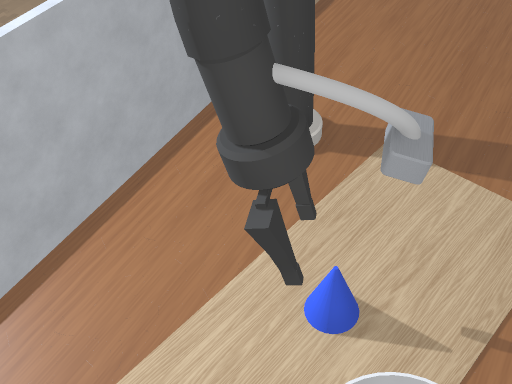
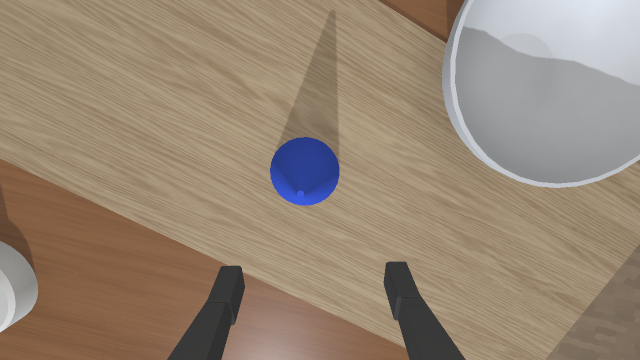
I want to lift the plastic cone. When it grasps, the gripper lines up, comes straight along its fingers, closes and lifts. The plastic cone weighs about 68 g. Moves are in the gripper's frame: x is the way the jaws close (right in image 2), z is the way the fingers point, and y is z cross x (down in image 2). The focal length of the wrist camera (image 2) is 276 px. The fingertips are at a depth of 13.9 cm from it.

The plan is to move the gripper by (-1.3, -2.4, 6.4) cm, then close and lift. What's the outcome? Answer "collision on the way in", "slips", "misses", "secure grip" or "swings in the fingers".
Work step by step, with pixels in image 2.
Open fingertips: (241, 177) and (347, 175)
Their height above the table: 5.2 cm
Way in: clear.
The fingers overlap it by 2.4 cm from their tips.
Width at the pads: 2.1 cm
Once gripped, the pads press on it about 20° from head-on.
Weight: about 68 g
Center of mass: (304, 176)
The pads can hold that.
Answer: secure grip

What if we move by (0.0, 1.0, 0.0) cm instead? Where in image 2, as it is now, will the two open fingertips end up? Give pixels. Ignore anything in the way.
(246, 291) and (382, 287)

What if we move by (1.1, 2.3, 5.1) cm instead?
(279, 245) and (379, 242)

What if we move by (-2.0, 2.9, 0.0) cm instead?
(214, 316) and (343, 313)

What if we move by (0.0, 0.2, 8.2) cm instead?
(267, 197) and (359, 195)

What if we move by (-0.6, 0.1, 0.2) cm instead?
(232, 275) and (370, 271)

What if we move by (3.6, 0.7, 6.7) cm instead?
(314, 212) and (411, 210)

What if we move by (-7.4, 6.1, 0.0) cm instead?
(133, 355) and (252, 351)

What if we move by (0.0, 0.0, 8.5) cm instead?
(268, 193) and (359, 191)
